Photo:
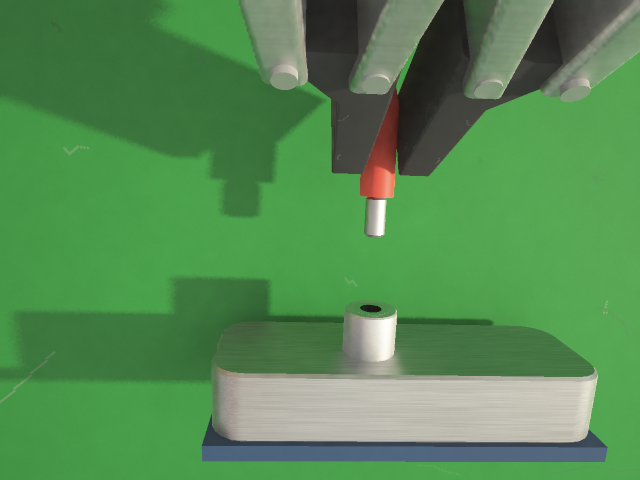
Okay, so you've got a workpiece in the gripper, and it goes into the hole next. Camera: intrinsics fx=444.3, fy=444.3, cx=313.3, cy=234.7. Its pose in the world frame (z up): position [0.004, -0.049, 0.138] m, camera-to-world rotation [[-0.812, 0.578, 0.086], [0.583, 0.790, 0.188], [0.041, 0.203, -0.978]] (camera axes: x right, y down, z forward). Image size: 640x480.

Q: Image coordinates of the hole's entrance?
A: [370, 308]
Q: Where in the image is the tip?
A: [373, 236]
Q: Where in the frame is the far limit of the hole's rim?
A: [370, 304]
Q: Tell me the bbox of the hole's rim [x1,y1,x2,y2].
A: [359, 304, 381, 312]
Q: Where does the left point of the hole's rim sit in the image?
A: [359, 307]
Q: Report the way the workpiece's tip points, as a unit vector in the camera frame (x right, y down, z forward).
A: [-0.03, 0.98, 0.18]
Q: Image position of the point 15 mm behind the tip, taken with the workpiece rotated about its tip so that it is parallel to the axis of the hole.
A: [377, 180]
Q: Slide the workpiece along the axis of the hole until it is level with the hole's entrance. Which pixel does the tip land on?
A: [369, 304]
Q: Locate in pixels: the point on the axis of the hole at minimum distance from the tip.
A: [375, 238]
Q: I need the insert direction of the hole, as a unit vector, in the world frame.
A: [0.61, 0.79, 0.00]
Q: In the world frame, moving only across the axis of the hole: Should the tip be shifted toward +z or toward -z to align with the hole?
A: +z
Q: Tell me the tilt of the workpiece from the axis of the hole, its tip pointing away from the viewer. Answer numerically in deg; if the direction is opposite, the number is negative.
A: -1.5
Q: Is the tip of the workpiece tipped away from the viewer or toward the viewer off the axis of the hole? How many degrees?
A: toward, 1.5°
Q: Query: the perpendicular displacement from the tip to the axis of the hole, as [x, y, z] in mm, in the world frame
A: [0.1, -0.1, 3.0]
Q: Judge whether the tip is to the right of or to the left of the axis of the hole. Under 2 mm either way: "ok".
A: ok
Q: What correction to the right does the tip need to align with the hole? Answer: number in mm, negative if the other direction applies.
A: 0.4
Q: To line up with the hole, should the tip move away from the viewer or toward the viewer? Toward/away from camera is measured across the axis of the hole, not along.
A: toward
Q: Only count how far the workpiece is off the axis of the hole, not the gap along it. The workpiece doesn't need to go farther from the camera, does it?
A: No, it doesn't.
